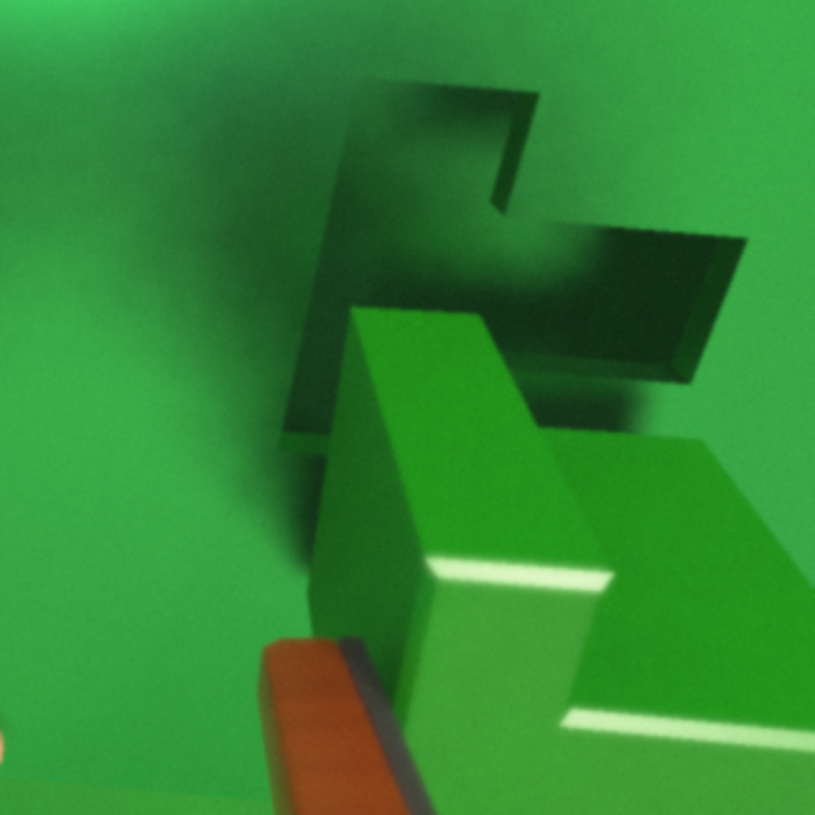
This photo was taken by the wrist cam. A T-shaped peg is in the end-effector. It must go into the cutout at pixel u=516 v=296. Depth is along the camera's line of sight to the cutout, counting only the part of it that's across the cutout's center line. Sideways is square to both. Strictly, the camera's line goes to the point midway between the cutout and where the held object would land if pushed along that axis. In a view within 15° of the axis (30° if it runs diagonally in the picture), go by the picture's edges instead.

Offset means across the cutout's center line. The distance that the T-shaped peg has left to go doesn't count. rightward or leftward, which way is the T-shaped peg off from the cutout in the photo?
leftward

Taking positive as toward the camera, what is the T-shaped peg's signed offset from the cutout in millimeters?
-12.9 mm

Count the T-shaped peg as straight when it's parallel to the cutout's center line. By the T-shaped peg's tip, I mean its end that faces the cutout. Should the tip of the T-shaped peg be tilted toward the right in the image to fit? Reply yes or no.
no

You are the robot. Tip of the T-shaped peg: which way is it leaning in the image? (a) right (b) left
a

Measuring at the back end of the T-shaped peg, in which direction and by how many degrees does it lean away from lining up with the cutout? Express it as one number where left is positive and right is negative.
+5°

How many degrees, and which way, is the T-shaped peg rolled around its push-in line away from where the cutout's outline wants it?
4° counterclockwise.
